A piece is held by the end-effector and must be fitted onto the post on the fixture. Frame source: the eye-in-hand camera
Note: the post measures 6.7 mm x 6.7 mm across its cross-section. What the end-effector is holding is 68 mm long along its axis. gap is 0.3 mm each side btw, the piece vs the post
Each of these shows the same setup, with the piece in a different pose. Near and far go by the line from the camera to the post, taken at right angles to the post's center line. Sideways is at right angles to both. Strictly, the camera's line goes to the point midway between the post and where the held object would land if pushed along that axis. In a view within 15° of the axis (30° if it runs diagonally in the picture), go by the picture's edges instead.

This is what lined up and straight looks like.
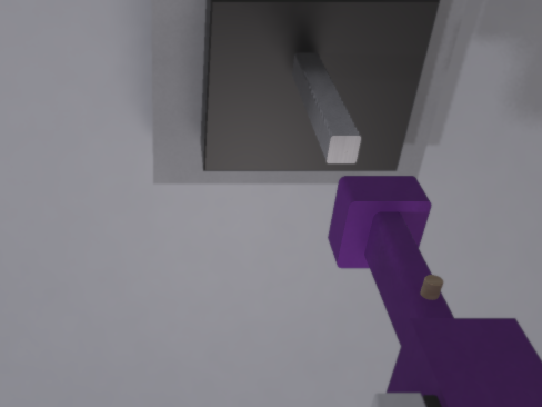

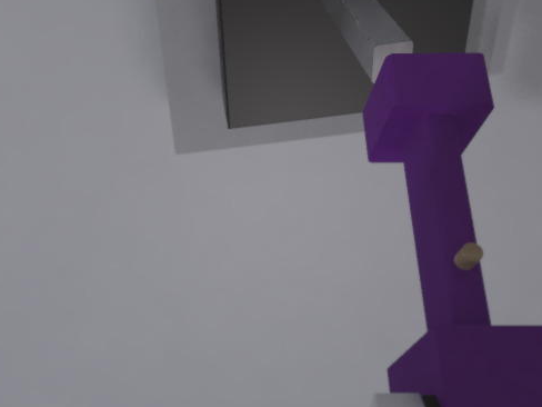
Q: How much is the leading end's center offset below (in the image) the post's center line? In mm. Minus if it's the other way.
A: -1.9
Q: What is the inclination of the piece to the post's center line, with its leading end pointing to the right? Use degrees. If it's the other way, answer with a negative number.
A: +0.3
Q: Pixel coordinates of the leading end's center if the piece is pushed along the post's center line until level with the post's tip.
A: [393, 51]
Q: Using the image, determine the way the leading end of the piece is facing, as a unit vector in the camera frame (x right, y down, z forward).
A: [0.01, -0.94, 0.35]
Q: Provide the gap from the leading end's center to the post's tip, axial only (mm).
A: 15.2

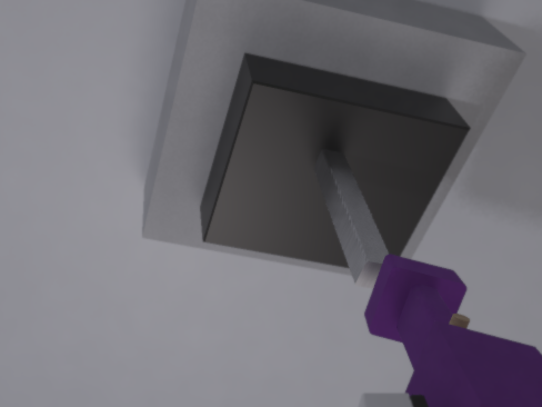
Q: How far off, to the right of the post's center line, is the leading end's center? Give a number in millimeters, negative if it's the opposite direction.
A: +4.8
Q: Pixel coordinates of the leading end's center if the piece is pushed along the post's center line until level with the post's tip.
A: [399, 273]
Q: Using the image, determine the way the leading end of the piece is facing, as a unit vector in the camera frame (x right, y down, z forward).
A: [0.17, -0.36, 0.92]
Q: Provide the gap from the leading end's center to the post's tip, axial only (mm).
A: 7.2

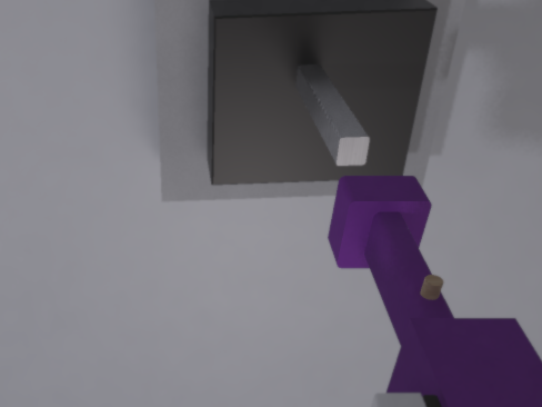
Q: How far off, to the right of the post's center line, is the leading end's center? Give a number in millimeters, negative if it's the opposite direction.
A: -2.6
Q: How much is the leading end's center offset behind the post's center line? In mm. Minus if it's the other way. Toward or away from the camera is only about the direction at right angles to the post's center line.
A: -1.9
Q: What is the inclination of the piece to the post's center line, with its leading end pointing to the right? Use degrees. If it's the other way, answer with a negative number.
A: +2.5
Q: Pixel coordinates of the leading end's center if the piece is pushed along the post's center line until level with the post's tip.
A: [338, 151]
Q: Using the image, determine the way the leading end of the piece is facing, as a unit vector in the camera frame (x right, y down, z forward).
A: [0.00, -0.65, 0.76]
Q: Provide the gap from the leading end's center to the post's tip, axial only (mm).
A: 26.8

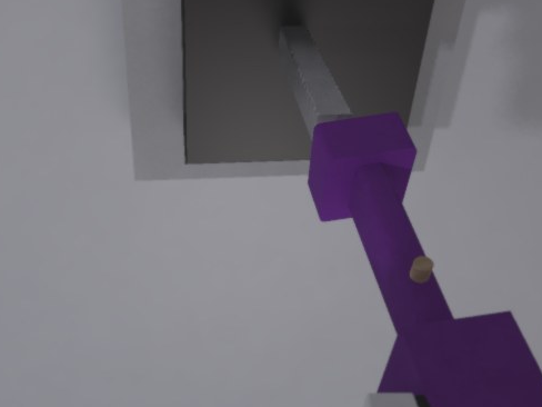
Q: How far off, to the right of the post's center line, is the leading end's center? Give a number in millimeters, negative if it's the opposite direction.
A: +1.4
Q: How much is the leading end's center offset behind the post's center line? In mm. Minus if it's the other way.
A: -0.6
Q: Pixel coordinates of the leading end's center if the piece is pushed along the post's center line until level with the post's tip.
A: [339, 124]
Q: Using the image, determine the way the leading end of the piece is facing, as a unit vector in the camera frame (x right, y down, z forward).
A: [-0.11, -0.81, 0.57]
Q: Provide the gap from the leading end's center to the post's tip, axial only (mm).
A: 10.2

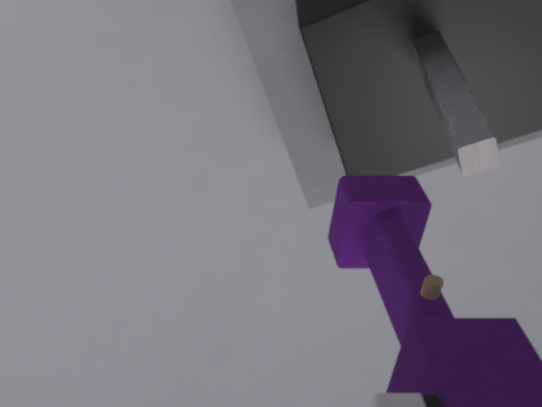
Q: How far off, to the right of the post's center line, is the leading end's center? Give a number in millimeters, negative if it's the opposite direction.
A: -20.8
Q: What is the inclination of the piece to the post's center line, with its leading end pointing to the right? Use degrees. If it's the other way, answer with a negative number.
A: -6.7
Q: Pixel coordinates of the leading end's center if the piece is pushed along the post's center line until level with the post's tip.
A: [366, 189]
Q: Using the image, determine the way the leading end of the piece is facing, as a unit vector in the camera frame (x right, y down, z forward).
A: [0.00, -0.65, 0.76]
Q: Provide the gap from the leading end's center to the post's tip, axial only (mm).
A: 6.9

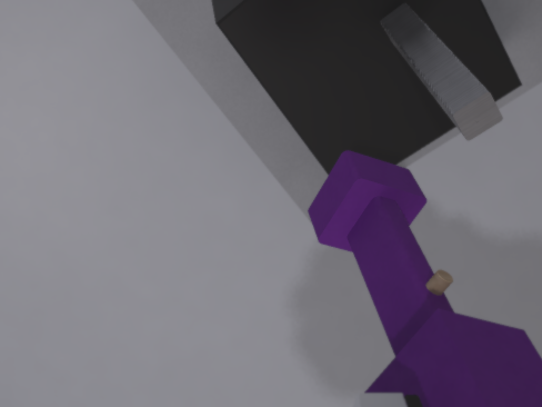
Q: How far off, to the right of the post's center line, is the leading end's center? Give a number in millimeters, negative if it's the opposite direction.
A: -23.4
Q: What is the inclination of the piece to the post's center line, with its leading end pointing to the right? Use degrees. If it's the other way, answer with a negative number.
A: -0.1
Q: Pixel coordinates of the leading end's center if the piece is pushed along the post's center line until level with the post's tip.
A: [356, 188]
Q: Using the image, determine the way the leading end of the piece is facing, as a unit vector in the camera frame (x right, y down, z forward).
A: [-0.05, -0.70, 0.71]
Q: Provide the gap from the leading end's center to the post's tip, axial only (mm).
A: 1.2

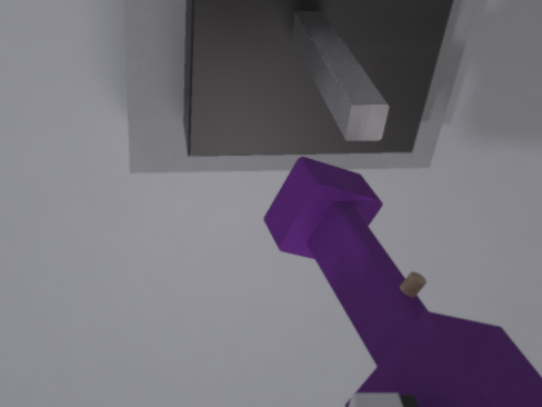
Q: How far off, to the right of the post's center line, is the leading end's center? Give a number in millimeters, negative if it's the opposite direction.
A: -14.1
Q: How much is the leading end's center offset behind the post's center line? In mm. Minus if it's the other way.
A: +7.7
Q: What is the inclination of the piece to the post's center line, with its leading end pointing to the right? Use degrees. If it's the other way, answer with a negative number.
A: -6.4
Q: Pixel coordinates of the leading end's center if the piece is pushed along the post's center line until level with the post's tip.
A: [310, 193]
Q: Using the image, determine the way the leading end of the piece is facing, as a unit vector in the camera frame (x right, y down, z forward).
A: [-0.20, -0.68, 0.70]
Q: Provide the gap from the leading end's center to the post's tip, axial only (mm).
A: 1.4
